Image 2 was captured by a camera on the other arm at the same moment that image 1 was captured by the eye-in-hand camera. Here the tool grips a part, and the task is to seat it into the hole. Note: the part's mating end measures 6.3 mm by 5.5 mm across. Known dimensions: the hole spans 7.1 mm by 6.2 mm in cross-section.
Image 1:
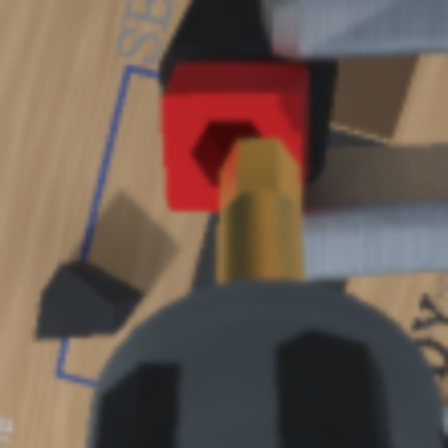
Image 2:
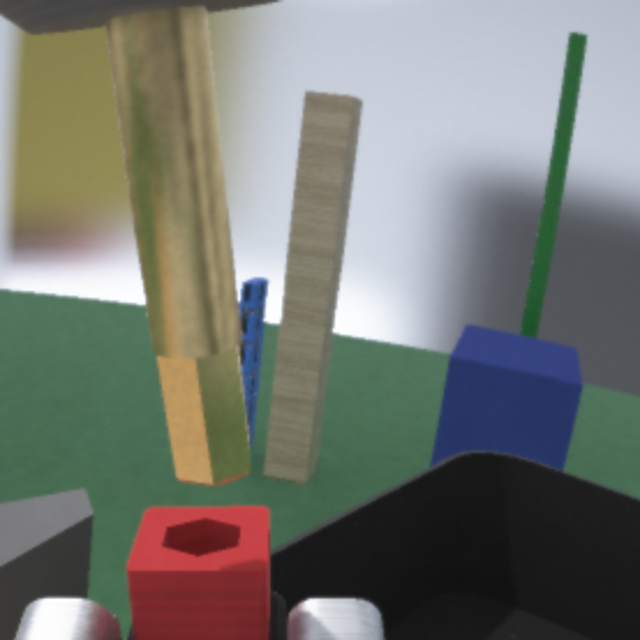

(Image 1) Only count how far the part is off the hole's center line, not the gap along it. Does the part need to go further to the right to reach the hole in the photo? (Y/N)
N
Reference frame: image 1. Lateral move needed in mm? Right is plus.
-2.5 mm
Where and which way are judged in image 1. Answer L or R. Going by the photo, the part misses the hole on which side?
R
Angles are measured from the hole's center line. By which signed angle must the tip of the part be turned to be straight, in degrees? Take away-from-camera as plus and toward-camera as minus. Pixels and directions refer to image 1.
+3°
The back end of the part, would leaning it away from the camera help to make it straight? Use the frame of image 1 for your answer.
No
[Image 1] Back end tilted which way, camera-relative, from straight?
Away from the camera.
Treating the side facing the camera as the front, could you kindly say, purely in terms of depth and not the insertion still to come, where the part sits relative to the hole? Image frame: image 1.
In front of it
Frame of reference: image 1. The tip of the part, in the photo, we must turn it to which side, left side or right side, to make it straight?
right
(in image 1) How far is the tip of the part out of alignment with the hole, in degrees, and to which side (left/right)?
7 degrees, left
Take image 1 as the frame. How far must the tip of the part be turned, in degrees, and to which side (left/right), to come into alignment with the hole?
7 degrees, right
